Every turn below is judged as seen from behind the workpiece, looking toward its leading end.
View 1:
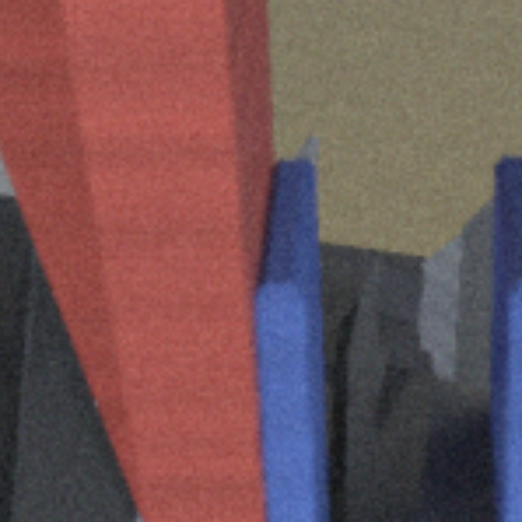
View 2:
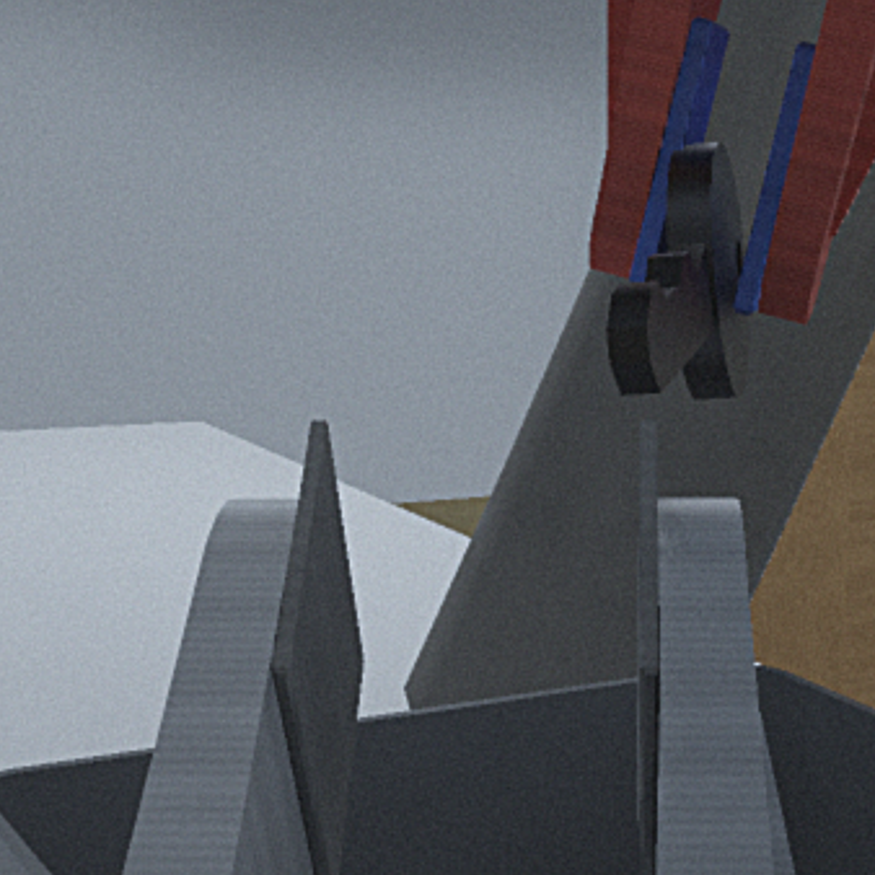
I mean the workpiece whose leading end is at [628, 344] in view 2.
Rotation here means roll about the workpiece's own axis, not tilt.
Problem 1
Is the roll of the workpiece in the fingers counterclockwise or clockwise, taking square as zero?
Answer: clockwise
